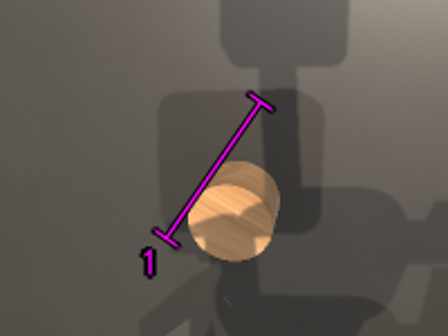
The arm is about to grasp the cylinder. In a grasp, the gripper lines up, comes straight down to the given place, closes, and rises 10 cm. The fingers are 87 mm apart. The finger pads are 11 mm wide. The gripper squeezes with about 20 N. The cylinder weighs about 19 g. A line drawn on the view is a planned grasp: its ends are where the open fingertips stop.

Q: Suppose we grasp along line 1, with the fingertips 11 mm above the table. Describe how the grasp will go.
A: It slips out as the fingers close.
